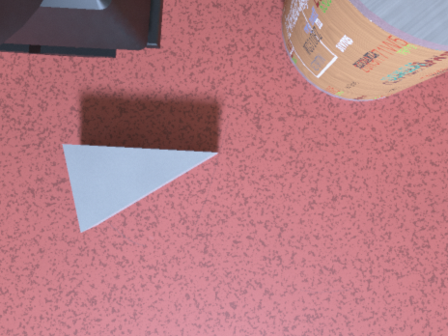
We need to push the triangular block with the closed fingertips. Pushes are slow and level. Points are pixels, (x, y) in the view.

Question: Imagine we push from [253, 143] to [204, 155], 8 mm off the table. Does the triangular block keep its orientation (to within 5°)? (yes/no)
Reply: yes

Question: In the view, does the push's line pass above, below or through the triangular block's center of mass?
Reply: Through it

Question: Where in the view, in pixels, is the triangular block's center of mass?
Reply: [126, 175]

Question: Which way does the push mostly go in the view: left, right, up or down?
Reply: left
